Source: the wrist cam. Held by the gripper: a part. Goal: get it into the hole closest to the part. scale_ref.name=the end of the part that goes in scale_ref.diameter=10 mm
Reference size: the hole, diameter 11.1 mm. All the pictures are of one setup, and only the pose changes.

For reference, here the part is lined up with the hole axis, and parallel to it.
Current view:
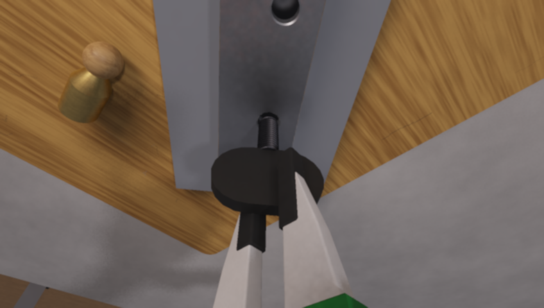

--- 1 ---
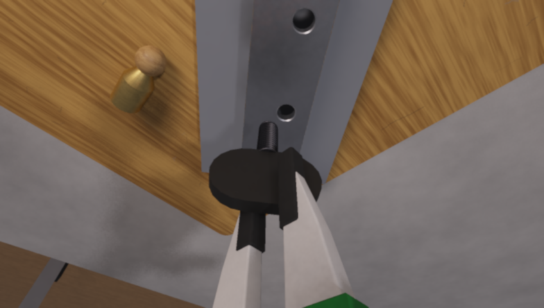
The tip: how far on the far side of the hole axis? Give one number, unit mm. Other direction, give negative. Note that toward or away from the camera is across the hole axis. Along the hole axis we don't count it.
-9
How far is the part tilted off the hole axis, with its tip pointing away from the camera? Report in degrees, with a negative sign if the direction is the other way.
4
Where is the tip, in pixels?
(268, 128)

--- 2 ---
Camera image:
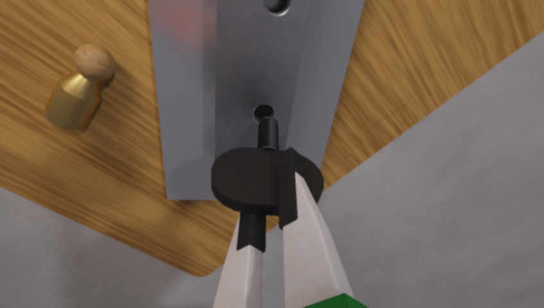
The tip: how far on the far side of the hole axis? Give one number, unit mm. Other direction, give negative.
2
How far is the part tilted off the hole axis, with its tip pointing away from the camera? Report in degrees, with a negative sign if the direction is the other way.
-5
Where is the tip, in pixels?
(268, 124)

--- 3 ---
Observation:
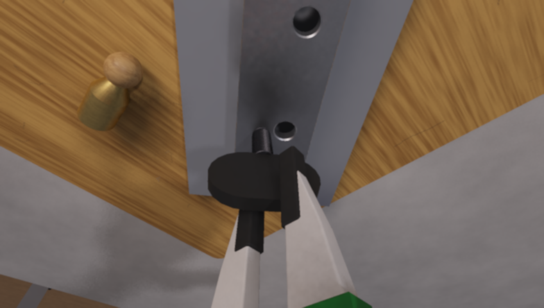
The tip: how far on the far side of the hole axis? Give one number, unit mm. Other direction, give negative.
2
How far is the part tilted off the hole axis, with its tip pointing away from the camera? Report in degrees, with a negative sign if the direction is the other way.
9
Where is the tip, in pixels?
(261, 135)
